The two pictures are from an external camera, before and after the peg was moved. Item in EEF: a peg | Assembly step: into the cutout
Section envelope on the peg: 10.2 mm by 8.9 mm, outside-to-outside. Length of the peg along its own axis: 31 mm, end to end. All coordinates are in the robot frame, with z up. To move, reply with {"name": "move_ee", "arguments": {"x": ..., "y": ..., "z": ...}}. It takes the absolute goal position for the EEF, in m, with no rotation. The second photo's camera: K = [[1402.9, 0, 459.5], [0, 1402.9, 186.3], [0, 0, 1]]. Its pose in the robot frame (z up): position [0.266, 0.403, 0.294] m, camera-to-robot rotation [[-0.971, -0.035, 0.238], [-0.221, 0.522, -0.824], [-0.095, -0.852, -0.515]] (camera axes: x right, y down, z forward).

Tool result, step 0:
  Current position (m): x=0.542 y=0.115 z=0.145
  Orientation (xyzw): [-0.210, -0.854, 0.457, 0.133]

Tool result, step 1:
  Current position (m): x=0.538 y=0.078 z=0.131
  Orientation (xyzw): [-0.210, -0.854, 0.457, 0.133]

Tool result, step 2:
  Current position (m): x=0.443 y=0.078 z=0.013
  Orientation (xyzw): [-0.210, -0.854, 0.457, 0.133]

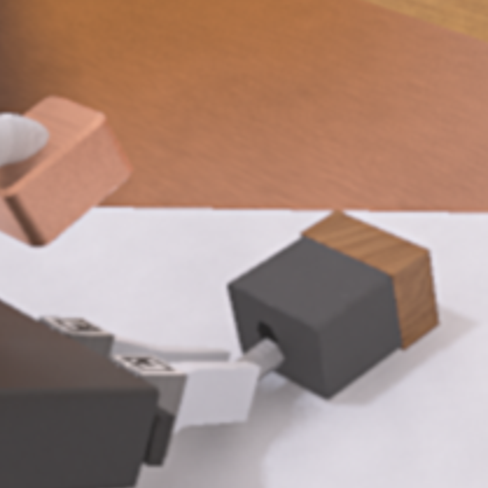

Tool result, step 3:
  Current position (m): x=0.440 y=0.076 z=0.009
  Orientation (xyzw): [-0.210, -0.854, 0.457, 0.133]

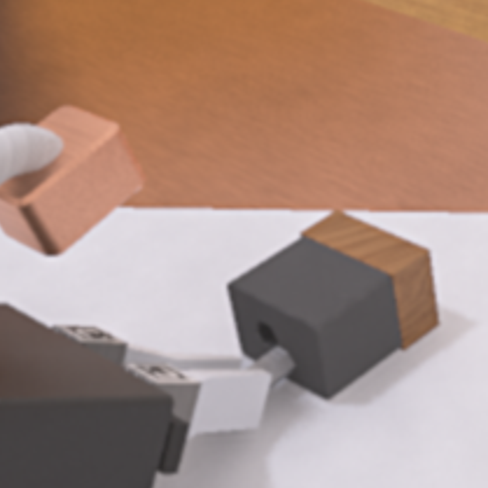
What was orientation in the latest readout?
[-0.210, -0.854, 0.457, 0.133]

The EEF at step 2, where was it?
x=0.443 y=0.078 z=0.013
